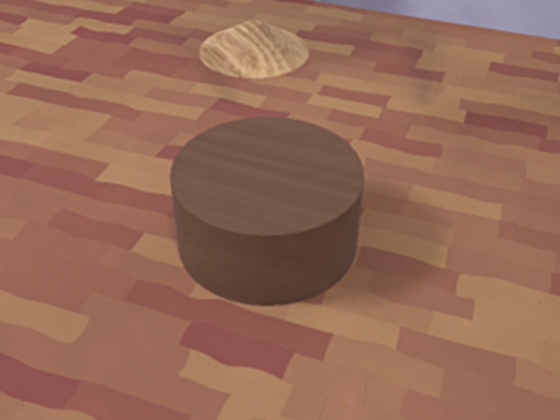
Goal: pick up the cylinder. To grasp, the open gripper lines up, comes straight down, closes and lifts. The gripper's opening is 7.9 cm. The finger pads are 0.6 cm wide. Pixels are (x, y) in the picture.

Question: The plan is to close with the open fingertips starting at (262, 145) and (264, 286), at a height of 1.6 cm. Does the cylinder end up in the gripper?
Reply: Yes
